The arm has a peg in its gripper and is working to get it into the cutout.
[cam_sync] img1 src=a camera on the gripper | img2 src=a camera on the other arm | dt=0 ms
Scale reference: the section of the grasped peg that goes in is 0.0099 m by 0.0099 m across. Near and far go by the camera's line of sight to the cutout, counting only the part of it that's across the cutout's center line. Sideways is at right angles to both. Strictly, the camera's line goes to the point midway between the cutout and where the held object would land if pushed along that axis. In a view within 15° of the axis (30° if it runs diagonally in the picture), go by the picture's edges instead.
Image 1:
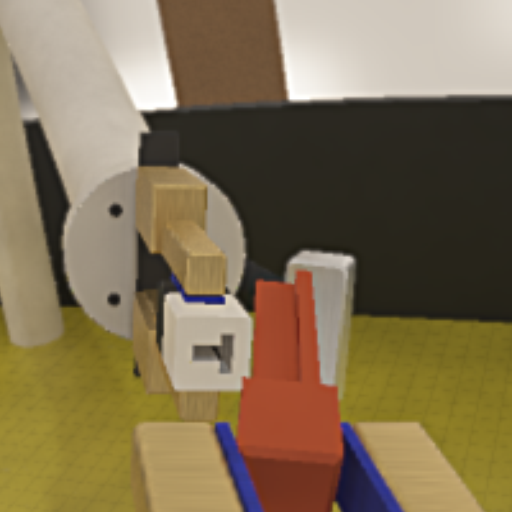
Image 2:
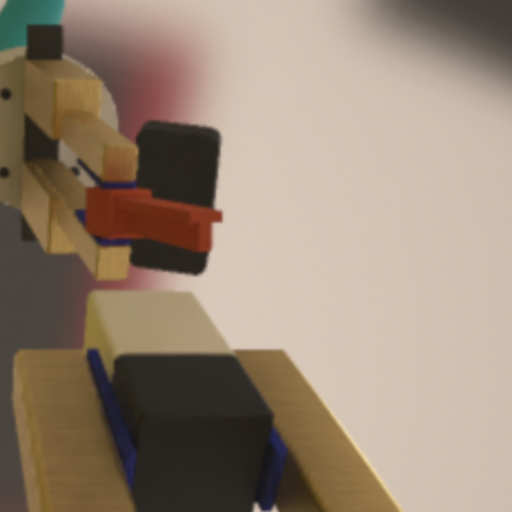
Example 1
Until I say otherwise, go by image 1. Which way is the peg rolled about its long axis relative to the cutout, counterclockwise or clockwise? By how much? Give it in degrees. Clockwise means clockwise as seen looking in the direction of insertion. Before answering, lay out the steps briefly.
Across its tip, its midline runs from [255, 289] to [308, 294]
Matched to the cutout, that would run from [255, 289] to [308, 294]
So it's rolled about 0°
Answer: 0°

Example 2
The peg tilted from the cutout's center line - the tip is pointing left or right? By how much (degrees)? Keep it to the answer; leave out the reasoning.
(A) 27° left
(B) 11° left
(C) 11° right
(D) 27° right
C

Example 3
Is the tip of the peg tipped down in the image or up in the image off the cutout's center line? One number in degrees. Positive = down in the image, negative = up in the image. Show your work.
Tip at [282, 291]
50 mm back along its center line: [284, 449]
If it were straight, that would be at [364, 376]
The difference has a component of 80.4 px down in the image
At about 6.79 px/mm, that's 80.4 / 6.79 = 11.8 mm
Its tail end leans asin(11.8 / 50) = 14° that way, so its tip points up in the image
Answer: -14

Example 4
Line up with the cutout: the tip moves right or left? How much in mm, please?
1.6 mm left

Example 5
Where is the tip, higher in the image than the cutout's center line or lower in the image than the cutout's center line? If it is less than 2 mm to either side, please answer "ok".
higher
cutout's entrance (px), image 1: [212, 354]
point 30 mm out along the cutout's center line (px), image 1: [234, 393]
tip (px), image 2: [206, 231]
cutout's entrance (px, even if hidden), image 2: [137, 341]
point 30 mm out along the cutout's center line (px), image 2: [108, 279]
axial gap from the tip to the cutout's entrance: 58.4 mm
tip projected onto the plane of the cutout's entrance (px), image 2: [293, 332]
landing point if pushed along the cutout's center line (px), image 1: [226, 236]

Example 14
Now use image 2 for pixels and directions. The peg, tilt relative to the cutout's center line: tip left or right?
right

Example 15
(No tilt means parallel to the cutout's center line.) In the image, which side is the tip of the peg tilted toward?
Right
